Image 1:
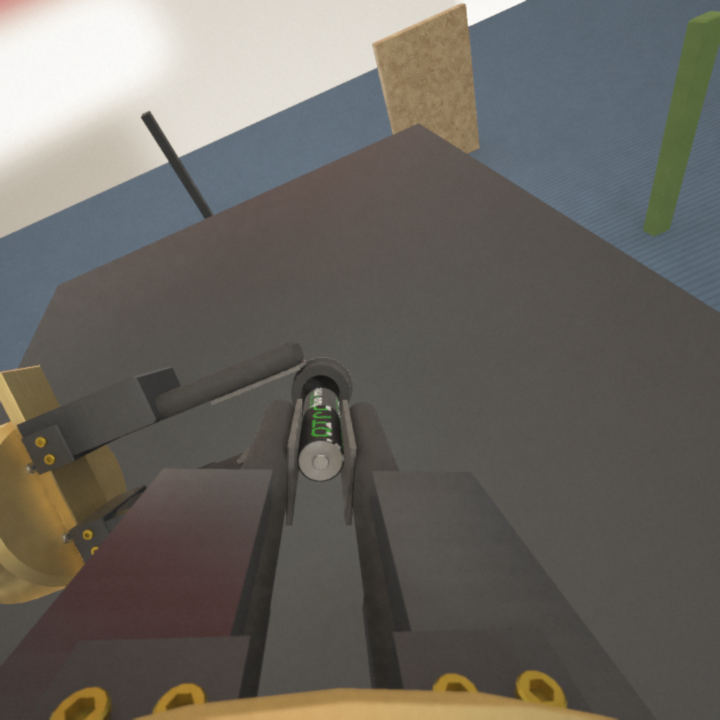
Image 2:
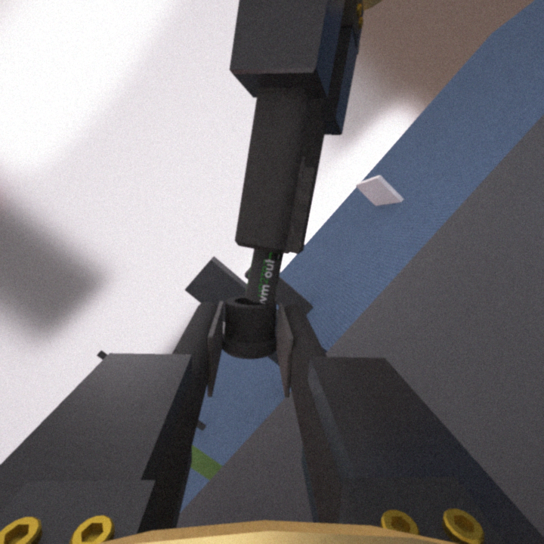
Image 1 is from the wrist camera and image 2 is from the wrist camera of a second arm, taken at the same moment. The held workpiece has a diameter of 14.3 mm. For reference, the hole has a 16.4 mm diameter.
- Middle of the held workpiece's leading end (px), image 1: (321, 404)
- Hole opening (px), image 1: (320, 394)
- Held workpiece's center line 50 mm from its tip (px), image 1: (320, 460)
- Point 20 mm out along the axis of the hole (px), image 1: (317, 403)
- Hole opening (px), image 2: (251, 301)
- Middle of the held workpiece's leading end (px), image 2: (259, 299)
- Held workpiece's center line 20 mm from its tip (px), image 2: (267, 258)
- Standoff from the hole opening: 1.1 mm
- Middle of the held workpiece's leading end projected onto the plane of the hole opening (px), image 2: (259, 301)
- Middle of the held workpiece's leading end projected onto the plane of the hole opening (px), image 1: (321, 403)
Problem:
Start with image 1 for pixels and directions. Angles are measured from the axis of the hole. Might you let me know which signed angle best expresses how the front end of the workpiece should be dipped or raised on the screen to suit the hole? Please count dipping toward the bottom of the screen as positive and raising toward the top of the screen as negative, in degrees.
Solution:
+8°
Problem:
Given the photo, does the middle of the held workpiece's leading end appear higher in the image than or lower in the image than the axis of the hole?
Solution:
Lower
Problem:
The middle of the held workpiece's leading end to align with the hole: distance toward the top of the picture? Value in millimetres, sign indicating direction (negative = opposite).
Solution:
3.9
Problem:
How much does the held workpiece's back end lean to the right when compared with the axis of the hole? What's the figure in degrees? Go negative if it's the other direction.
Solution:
2
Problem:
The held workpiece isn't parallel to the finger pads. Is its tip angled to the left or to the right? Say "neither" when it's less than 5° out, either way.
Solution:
neither
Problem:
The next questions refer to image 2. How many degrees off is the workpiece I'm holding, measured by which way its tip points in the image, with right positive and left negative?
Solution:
-9°
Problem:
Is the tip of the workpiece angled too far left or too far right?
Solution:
Too far left
